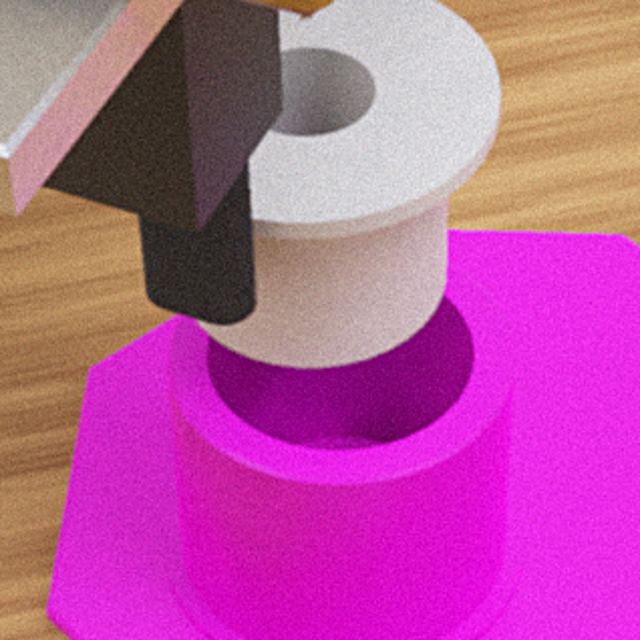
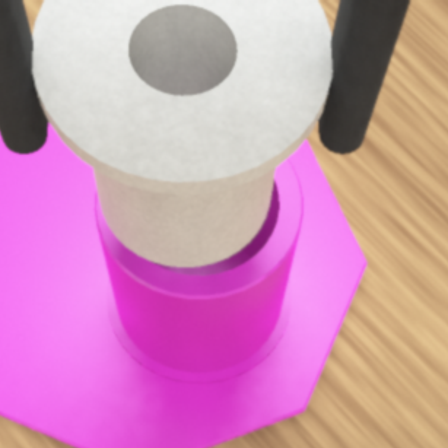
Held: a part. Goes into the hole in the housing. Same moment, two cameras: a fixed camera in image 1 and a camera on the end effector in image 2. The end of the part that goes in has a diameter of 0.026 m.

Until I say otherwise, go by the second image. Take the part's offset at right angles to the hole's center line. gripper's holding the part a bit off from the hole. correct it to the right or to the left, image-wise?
to the right
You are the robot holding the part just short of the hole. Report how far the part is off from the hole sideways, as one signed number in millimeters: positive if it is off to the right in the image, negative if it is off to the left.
-2.2 mm
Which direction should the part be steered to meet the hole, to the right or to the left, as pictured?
It should be steered to the right.
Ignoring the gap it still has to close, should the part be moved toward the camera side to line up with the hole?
No
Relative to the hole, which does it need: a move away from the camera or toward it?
away
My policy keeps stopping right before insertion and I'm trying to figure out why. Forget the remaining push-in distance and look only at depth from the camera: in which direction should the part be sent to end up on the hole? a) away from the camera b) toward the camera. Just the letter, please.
a
